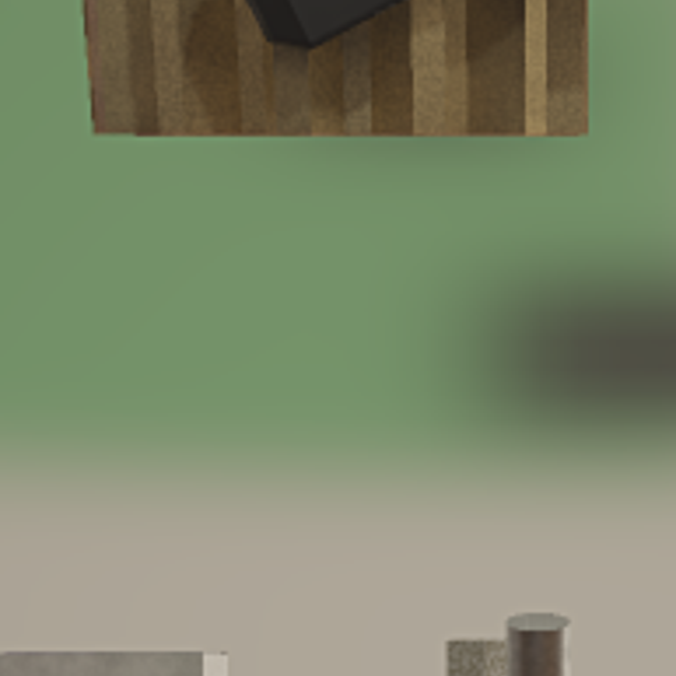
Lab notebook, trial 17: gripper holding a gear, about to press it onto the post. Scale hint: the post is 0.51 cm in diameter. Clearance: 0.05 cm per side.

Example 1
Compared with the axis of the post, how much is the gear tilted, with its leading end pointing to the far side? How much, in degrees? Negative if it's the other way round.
0
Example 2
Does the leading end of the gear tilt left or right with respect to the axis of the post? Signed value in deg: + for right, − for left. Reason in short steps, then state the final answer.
Leading end at (343, 135)
10 mm back along its center line: (339, 11)
If it were straight, that would be at (339, 11)
The difference has a component of 0.0 px left
At about 11.84 px/mm, that's 0.0 / 11.84 = 0.0 mm
Its tail end leans asin(0.0 / 10) = 0° that way
Answer: 0
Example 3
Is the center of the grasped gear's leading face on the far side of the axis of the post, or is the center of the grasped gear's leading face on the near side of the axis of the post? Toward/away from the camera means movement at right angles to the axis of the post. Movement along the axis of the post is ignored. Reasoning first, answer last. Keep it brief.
Leading end at (343, 135), post at (537, 621)
Gap along the axis ≈ 36.2 mm
Pushed straight on, it lands at (358, 542)
Its miss has a component of 81.9 px to the far side
Scale that way ≈ 3.01 px/mm
Offset = 81.9 / 3.01 = 27.2 mm
Answer: Far side
